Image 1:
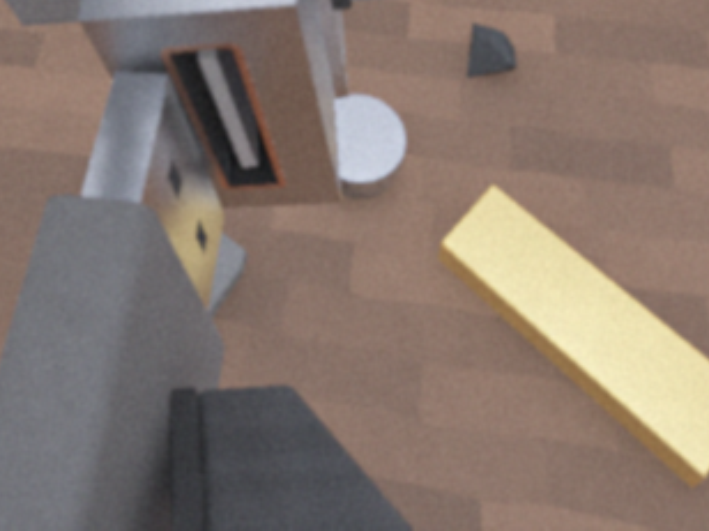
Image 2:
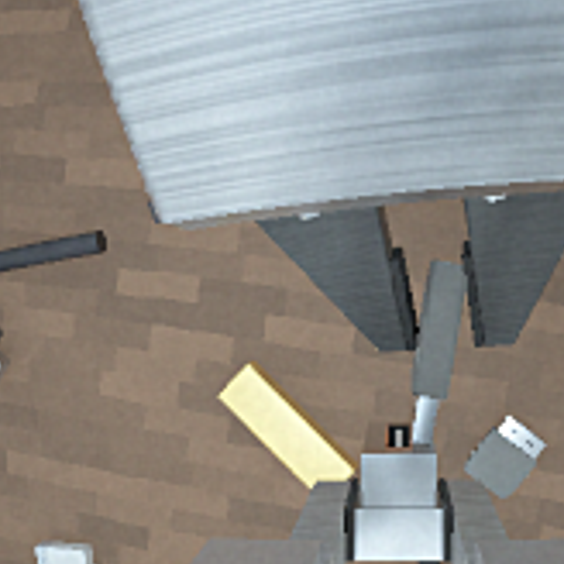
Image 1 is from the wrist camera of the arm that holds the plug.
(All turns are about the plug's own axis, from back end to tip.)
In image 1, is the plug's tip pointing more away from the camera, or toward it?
Away
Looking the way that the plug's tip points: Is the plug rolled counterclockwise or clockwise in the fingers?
Counterclockwise
